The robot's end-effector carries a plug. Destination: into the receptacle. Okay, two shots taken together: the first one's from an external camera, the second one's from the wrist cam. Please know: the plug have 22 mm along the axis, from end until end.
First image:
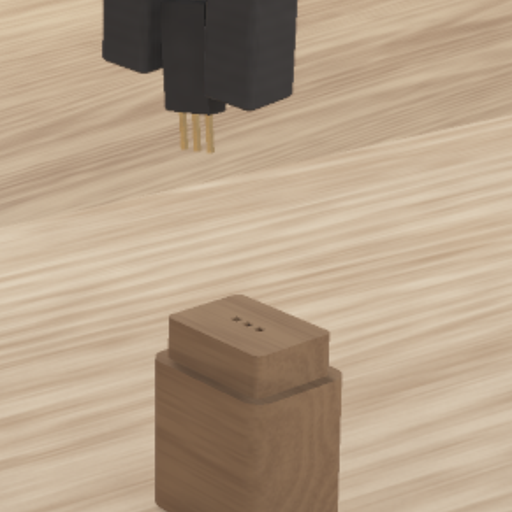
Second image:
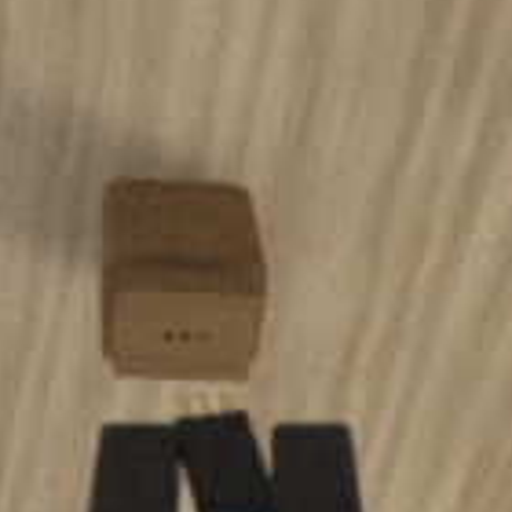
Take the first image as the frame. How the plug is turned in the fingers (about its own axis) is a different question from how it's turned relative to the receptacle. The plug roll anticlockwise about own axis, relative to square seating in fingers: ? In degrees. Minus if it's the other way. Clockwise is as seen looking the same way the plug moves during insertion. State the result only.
-1
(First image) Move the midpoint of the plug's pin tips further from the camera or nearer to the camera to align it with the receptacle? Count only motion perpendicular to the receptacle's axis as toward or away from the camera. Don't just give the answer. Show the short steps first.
The first image: leading end at x=197, y=151, receptacle at x=248, y=324
The second image: leading end at x=201, y=393, receptacle at x=185, y=337
Let g be the gap along the axis, d the offset away from the first image's camera, and s the offset to the right in the first image
s ≈ -7.7 mm
In the first image it looks 24.8 mm out along the axis: 0.92 g + 0.39 d + 0.01 s = 24.8
In the second image it looks 1.2 mm across the axis (right is positive): 0.61 d - 0.79 s = 1.2
Solving: g = 30.4 mm, d = -8.0 mm
Answer: Further
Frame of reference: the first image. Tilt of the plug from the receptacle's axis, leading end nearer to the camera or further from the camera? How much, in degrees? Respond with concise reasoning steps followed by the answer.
If it were straight, the plug would be seen about 72° from end-on
It's seen about 79° from end-on
Its tail end leans 79 - 72 = 7° further from the camera, so its leading end points nearer to the camera
Answer: Nearer, 7°
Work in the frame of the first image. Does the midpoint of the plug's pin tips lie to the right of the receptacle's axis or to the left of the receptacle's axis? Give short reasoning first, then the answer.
Leading end at x=197, y=151, receptacle at x=248, y=324
Gap along the axis ≈ 30.3 mm
Pushed straight in, it lands at x=195, y=343
Its miss has a component of 51.8 px to the left
Scale that way ≈ 6.74 px/mm
Offset = 51.8 / 6.74 = 7.7 mm
Answer: Left
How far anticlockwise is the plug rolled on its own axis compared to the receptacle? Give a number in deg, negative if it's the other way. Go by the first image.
+5
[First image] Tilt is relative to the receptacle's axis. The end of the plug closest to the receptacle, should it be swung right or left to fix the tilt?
It should be swung left.
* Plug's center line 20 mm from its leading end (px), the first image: x=190, y=14
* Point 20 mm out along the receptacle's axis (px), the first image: x=250, y=200
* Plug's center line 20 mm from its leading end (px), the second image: x=234, y=501
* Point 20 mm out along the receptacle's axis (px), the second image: x=193, y=417
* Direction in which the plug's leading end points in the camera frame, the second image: [-0.20, -0.56, 0.81]
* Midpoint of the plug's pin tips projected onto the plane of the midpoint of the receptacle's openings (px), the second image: x=187, y=271
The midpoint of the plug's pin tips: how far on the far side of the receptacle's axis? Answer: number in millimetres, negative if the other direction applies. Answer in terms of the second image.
-11.0
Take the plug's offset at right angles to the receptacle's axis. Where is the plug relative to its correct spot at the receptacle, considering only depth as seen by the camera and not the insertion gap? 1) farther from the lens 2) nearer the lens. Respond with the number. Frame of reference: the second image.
2
